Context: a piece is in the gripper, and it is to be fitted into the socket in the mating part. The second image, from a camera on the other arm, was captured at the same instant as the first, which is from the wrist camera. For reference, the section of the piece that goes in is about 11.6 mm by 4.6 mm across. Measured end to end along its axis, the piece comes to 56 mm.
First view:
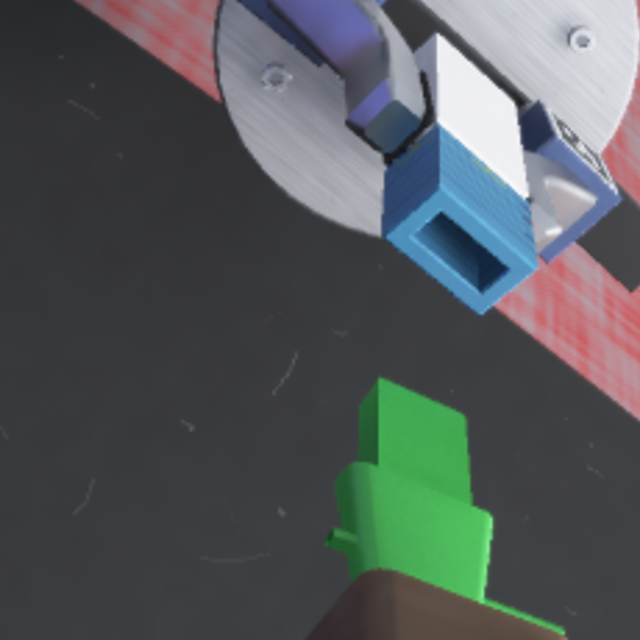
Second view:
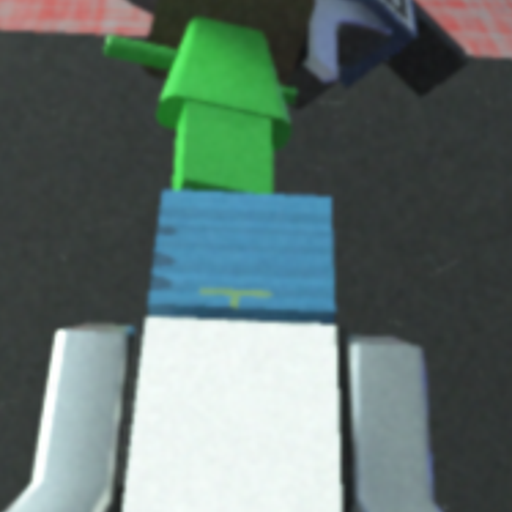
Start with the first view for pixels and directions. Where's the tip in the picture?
(412, 408)
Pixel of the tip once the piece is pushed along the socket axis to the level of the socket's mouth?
(413, 320)
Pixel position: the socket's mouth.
(460, 253)
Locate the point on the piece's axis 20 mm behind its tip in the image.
(415, 531)
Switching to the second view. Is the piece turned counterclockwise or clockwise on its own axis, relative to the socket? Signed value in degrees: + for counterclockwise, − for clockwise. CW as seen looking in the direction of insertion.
13.7
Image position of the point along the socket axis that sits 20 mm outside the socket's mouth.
(250, 116)
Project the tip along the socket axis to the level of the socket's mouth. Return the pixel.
(215, 302)
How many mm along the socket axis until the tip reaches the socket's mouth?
17.7 mm
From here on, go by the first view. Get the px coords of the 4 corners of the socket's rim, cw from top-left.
(411, 237), (440, 212), (508, 270), (479, 293)
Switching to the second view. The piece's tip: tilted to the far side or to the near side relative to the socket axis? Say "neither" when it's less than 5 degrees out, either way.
neither
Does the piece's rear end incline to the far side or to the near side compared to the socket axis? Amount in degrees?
0.6 degrees to the near side
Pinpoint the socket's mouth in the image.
(245, 228)
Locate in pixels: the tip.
(222, 200)
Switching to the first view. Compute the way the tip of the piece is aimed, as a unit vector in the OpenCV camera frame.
[0.00, -0.70, 0.71]
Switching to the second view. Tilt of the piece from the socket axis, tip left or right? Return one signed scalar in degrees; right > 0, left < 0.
1.5
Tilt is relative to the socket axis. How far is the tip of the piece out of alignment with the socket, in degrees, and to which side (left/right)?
1.5 degrees, right
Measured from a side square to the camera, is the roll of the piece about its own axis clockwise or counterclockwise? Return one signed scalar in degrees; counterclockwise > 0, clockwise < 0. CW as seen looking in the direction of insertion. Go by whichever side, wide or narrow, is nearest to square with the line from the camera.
13.7
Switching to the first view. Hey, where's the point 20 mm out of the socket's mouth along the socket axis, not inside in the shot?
(464, 350)
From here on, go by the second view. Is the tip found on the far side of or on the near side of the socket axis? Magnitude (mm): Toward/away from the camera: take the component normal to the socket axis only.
11.4 mm to the far side
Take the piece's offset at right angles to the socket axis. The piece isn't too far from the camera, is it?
Yes, it is.
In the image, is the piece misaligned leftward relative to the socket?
Yes
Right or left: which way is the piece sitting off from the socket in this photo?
left
